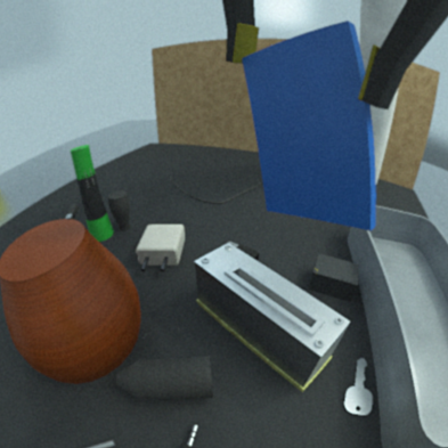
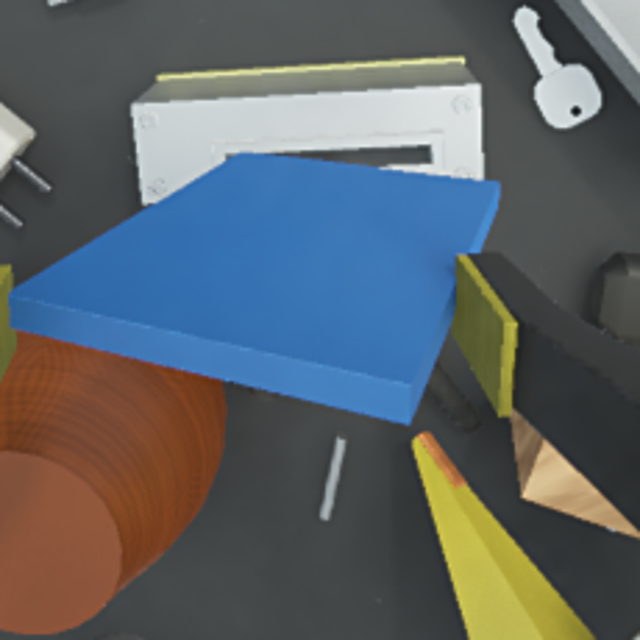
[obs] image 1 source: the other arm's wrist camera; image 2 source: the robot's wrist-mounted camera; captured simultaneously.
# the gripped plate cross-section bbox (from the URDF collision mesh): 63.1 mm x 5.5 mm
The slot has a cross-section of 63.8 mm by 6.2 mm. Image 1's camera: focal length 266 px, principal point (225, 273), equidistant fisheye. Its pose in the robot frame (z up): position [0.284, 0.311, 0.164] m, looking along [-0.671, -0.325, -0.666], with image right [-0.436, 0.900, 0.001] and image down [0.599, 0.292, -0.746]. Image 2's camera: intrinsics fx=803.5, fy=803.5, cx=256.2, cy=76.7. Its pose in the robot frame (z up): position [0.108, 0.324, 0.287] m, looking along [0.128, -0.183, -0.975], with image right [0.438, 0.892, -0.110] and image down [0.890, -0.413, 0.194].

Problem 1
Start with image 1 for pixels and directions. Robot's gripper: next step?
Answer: Swing the gripped plate's back end 14° right and 10° to the near side, pivoting on its leading end. Twist it 5° counterclockwise, as seen from its back end. Move the gripped plate 15.0 mm left and 5.3 mm to the near side. Then push it straight in.
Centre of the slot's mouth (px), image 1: (272, 294)
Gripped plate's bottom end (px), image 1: (315, 217)
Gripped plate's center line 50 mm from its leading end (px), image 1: (304, 115)
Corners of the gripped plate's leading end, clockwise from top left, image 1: (266, 211), (273, 208), (375, 227), (370, 231)
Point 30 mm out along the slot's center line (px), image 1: (278, 255)
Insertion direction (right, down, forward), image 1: [0.00, 0.75, 0.67]
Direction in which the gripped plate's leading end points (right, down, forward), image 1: [0.17, 0.87, 0.46]
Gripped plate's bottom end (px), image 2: (362, 176)
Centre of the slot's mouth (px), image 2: (327, 159)
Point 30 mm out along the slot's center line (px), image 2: (324, 192)
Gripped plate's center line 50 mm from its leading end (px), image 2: (285, 253)
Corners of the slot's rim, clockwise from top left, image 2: (224, 154), (431, 145), (432, 164), (226, 173)
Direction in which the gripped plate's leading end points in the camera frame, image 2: [0.40, -0.17, 0.90]
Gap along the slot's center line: 54.2 mm
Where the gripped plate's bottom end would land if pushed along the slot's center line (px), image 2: (358, 120)
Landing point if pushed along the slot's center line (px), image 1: (296, 293)
